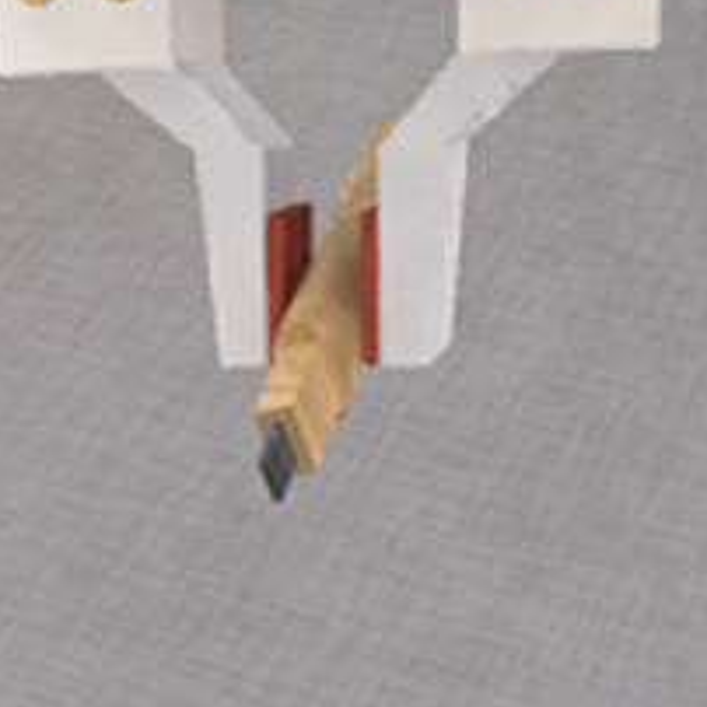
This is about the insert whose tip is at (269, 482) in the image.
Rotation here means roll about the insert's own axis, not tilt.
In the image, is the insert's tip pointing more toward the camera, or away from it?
toward
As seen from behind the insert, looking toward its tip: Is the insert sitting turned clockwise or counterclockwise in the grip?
clockwise
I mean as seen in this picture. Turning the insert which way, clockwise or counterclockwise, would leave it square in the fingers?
clockwise
